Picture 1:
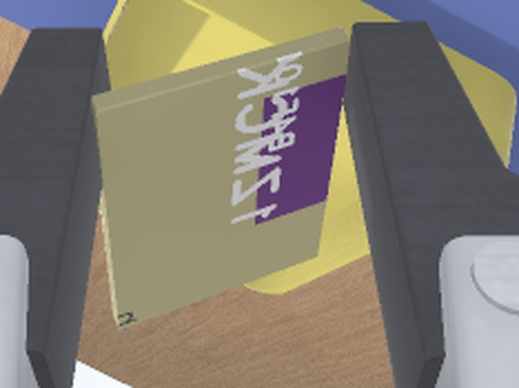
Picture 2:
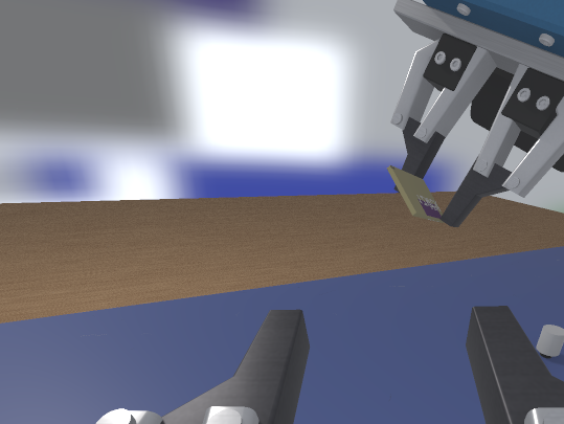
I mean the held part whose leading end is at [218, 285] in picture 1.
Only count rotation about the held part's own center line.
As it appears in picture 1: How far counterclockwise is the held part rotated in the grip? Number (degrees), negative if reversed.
25

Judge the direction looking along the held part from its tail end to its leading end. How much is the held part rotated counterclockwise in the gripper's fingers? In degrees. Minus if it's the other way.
25

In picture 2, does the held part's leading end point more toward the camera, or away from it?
Toward

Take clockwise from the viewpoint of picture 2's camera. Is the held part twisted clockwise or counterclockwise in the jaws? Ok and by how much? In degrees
Clockwise, 25°
